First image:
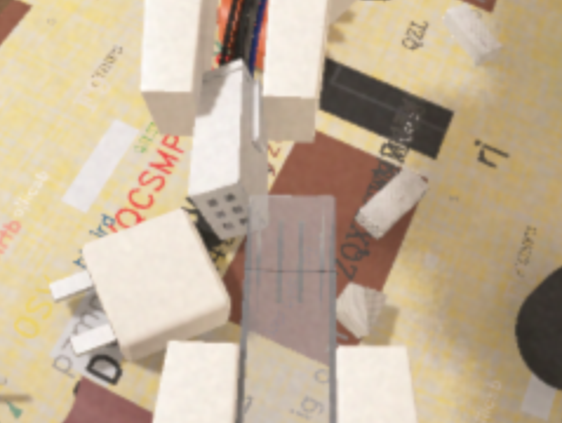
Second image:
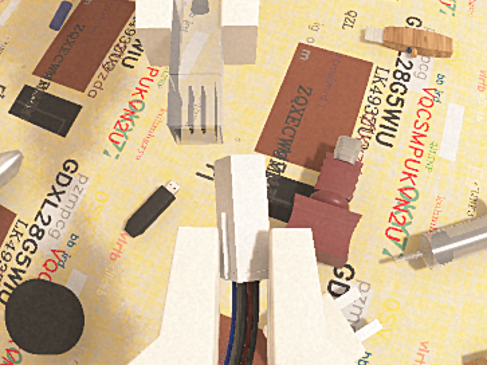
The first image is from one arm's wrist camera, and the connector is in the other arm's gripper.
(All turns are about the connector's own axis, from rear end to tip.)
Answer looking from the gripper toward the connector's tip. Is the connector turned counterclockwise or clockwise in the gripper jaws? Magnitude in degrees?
clockwise, 23°

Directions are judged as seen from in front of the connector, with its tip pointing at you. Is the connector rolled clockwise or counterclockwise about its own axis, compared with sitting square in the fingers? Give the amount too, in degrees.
counterclockwise, 23°

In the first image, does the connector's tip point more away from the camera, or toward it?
toward

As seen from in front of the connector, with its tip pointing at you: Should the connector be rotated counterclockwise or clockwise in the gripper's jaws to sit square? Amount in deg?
clockwise, 23°
